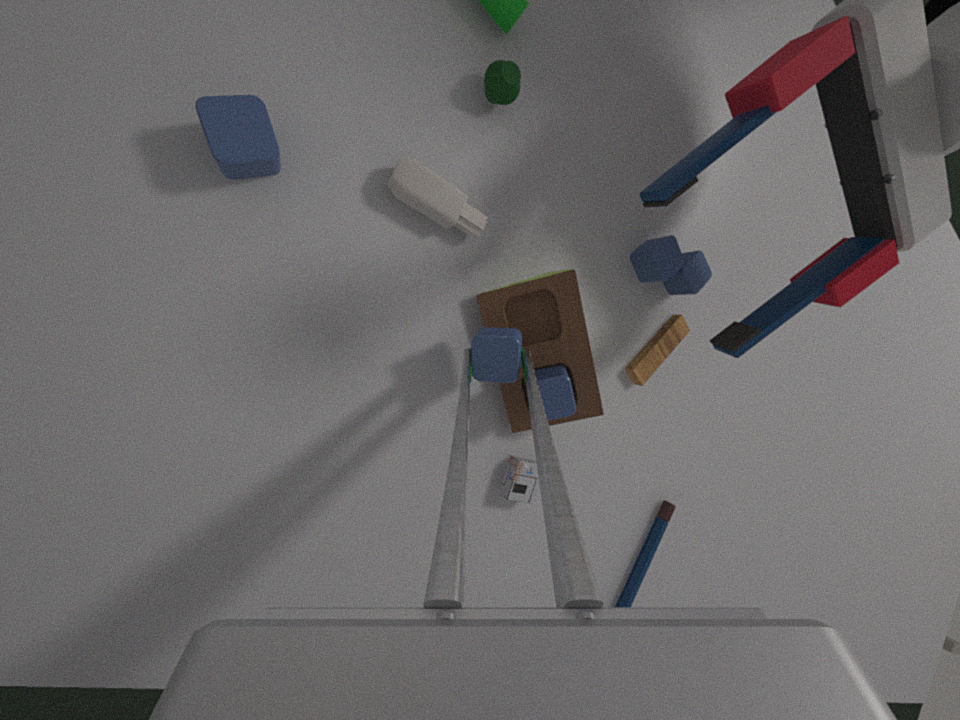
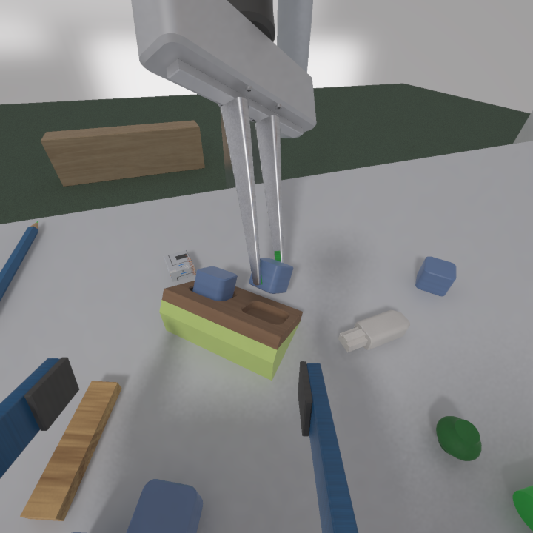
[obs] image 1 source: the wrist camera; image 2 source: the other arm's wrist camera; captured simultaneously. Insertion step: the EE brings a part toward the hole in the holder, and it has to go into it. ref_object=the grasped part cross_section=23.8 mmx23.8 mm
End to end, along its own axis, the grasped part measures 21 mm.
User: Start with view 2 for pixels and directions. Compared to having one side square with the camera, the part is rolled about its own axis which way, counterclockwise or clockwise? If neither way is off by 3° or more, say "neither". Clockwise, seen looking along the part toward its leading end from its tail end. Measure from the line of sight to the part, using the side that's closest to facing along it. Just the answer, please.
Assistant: clockwise
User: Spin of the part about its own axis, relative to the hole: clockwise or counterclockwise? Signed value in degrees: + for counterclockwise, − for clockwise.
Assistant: -15
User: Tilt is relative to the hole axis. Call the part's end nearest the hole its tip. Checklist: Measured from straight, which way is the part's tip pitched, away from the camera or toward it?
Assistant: The tip is pitched 4° toward the camera.
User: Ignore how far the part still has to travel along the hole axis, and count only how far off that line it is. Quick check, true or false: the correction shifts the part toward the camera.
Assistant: True
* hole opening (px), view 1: (532, 319)
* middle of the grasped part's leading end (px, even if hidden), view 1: (499, 349)
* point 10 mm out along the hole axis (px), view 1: (533, 322)
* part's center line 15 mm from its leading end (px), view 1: (496, 356)
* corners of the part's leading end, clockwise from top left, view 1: (479, 328), (520, 329), (519, 369), (479, 367)
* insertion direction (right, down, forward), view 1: [0.09, -0.27, 0.96]
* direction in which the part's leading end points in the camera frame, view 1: [0.16, -0.28, 0.95]
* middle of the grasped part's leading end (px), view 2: (267, 288)
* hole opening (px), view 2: (266, 311)
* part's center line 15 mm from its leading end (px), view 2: (273, 269)
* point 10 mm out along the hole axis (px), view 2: (269, 298)
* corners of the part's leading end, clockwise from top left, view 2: (247, 283), (264, 282), (287, 292), (271, 294)
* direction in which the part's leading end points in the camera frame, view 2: [-0.27, 0.95, 0.15]
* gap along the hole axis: 9.8 mm
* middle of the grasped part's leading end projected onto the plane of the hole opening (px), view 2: (264, 299)
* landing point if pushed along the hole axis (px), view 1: (500, 344)
